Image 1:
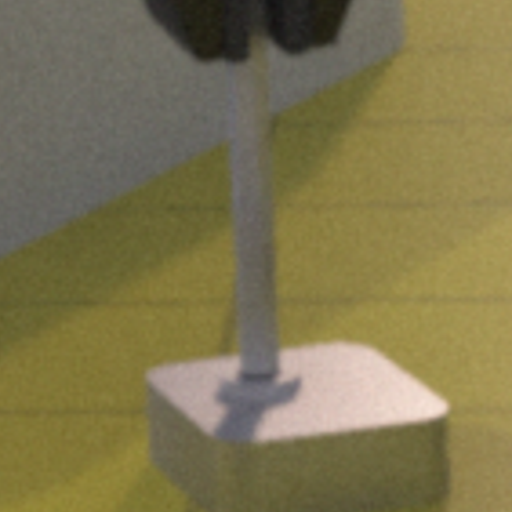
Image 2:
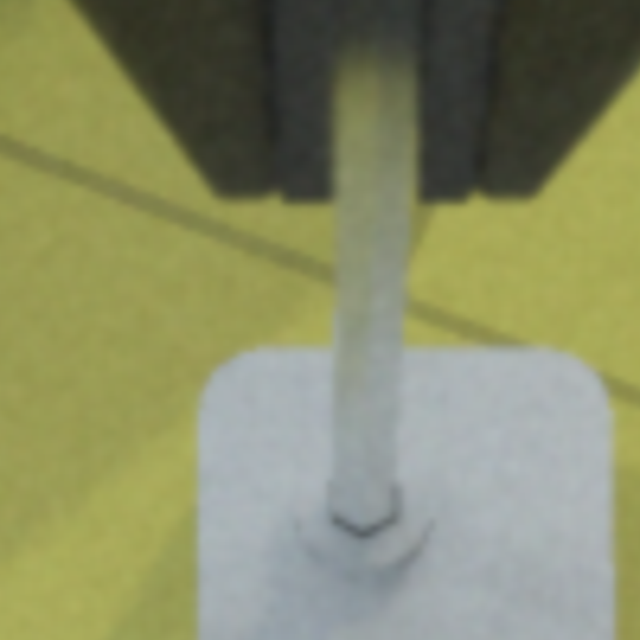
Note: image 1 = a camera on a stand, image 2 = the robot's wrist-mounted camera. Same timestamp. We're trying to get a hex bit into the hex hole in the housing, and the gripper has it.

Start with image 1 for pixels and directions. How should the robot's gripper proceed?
It's lined up and straight, so push it straight in.
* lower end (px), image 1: (259, 371)
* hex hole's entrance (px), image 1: (260, 372)
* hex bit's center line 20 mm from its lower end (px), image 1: (252, 188)
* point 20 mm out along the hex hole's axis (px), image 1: (253, 190)
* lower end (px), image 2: (363, 500)
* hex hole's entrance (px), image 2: (363, 502)
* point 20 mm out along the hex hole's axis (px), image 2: (370, 293)
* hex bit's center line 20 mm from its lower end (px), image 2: (369, 291)
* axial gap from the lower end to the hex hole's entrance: 0.2 mm
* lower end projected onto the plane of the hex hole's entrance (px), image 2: (363, 501)
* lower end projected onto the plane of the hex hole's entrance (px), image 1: (259, 372)
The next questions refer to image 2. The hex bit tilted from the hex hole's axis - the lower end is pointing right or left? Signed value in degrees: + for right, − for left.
0
